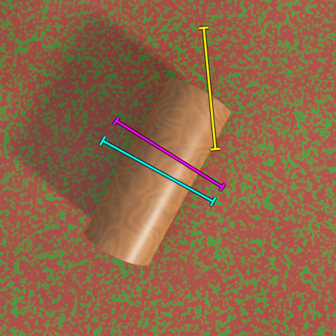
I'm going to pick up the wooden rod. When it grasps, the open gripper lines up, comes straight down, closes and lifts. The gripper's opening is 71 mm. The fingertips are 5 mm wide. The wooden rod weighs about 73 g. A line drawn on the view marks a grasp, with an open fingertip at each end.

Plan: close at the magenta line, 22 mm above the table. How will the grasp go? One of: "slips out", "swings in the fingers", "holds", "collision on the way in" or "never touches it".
holds
